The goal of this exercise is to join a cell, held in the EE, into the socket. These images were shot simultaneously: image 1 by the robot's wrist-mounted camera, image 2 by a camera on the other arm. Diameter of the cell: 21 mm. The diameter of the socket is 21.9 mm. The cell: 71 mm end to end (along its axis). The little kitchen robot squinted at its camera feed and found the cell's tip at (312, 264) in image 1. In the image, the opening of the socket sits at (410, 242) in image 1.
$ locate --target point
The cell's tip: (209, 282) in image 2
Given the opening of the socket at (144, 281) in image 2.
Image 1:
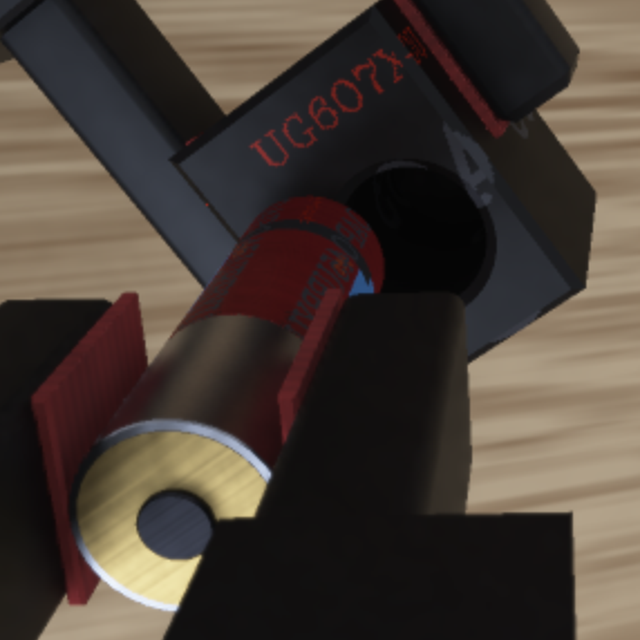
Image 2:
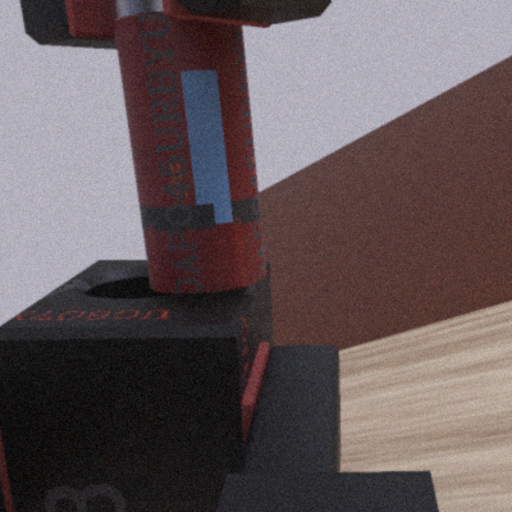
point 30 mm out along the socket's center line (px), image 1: (368, 321)
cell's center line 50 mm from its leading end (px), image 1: (230, 422)
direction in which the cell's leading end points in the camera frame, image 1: [0.00, -0.35, 0.94]
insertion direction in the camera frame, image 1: [0.06, -0.35, 0.94]
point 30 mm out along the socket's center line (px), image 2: (127, 118)
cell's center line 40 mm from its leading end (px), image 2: (182, 50)
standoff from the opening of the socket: 1.1 mm
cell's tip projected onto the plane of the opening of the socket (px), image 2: (210, 287)
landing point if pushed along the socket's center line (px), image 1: (314, 261)
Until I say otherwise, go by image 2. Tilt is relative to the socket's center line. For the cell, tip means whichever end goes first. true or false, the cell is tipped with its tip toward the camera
true
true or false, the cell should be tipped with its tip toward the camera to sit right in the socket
false
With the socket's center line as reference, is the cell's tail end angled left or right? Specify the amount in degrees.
left, 2 degrees
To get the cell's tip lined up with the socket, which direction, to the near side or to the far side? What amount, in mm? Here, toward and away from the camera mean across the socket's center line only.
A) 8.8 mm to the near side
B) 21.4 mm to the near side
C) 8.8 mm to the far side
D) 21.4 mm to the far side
C
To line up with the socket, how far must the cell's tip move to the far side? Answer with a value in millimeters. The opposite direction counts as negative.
8.8
